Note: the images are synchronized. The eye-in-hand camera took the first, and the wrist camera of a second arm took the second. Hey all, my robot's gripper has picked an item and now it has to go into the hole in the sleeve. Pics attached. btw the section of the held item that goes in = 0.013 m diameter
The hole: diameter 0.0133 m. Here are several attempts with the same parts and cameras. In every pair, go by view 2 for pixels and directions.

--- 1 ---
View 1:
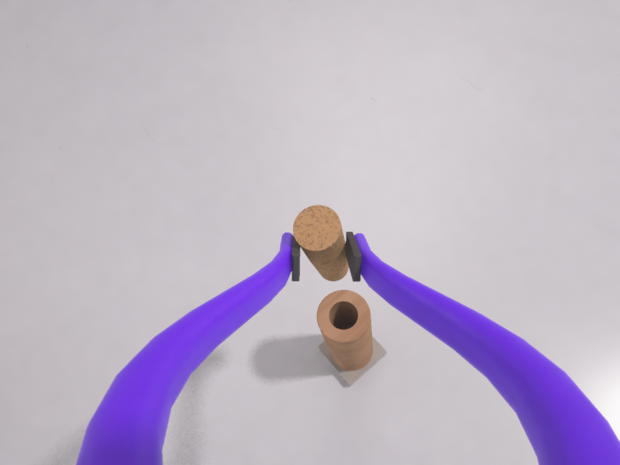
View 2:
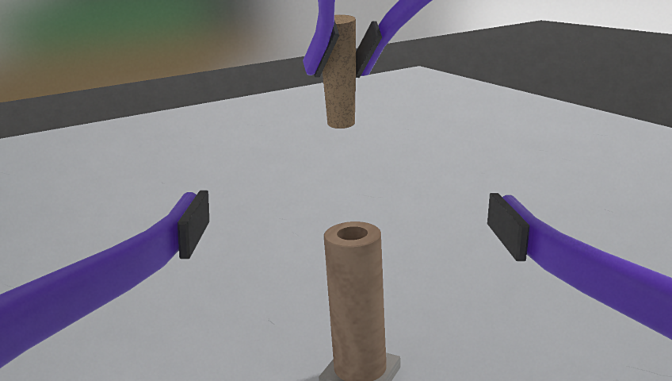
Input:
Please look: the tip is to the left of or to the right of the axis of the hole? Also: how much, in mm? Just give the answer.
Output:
1.8 mm left

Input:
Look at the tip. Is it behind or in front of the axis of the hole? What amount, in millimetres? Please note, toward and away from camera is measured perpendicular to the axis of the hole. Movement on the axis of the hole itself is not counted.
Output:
3.9 mm behind

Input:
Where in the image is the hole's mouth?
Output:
[352, 233]

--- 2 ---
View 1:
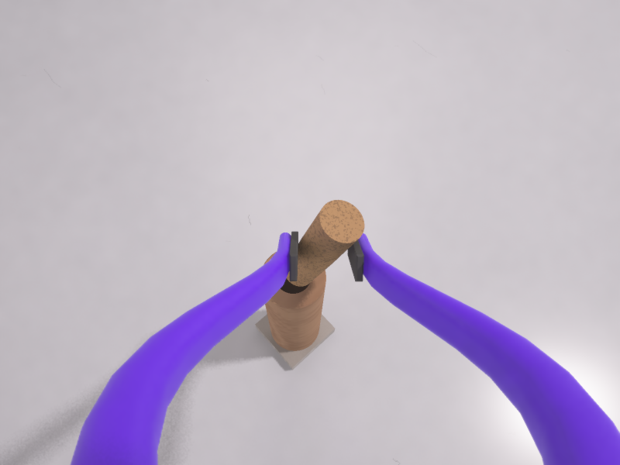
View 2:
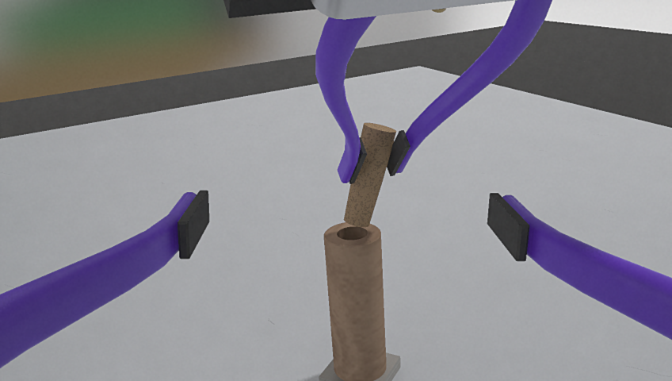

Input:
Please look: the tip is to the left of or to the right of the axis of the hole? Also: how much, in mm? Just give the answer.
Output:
2.0 mm right

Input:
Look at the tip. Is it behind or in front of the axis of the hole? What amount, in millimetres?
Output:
0.9 mm behind

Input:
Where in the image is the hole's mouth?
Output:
[352, 233]

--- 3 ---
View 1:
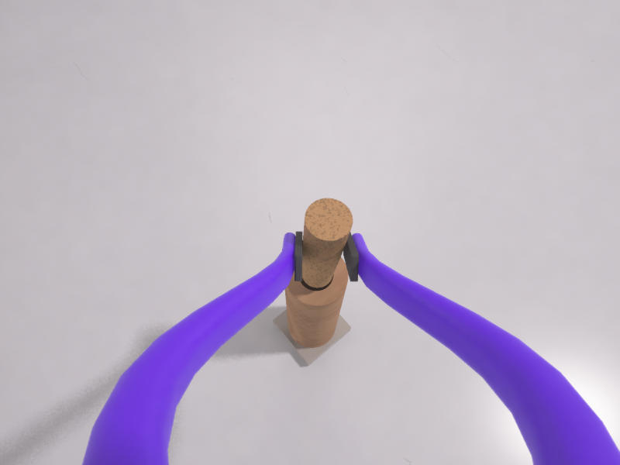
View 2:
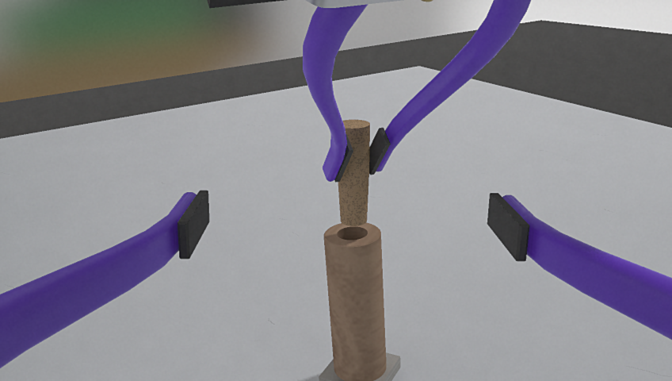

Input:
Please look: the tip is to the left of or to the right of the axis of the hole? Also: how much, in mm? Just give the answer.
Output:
0.9 mm right

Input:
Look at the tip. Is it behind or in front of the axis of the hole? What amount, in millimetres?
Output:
2.0 mm in front

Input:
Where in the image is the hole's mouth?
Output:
[352, 233]

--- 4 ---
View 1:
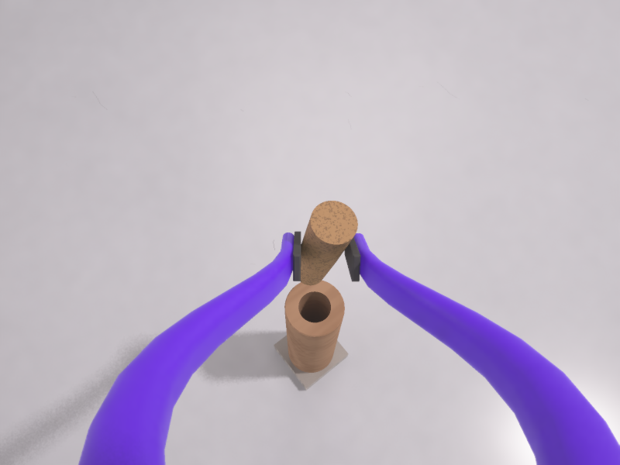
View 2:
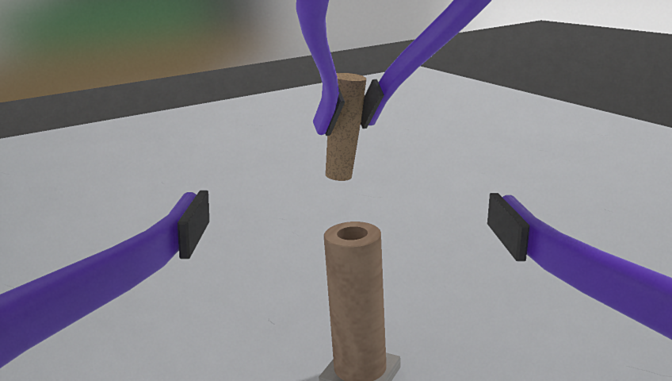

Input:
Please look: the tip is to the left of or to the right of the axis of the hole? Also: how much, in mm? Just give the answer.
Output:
4.3 mm left

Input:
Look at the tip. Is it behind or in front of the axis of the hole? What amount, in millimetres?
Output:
3.7 mm behind

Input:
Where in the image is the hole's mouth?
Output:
[352, 233]

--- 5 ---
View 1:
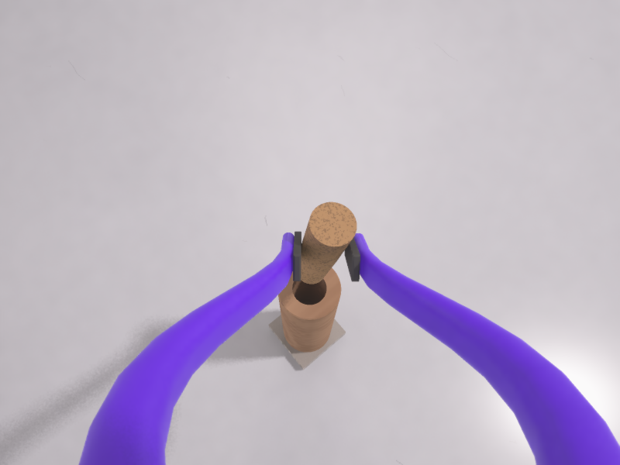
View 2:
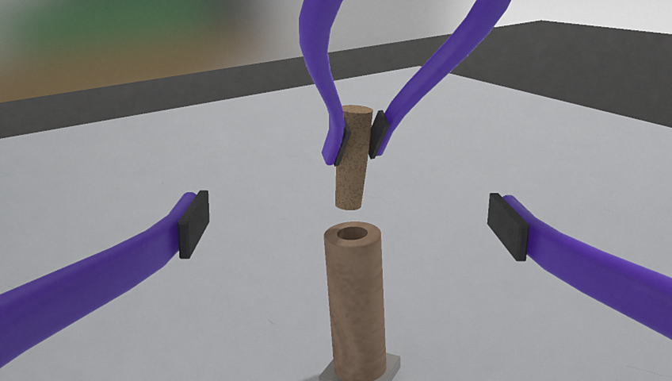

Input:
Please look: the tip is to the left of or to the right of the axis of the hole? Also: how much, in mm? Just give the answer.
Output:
1.1 mm left

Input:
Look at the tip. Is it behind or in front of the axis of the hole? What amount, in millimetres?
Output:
3.4 mm behind

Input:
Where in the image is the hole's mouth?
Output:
[352, 233]

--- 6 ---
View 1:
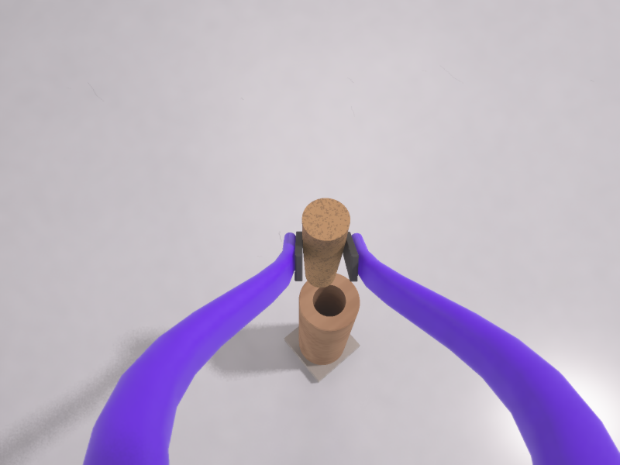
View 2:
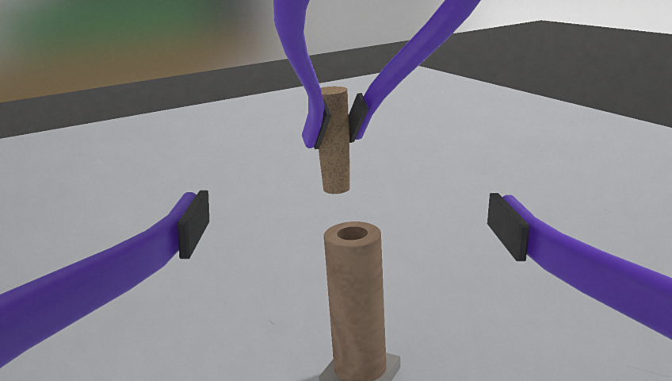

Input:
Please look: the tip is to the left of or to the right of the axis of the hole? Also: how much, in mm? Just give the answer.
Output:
5.4 mm left

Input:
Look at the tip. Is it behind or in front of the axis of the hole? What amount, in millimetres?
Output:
1.9 mm behind

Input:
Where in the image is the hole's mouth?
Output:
[352, 233]
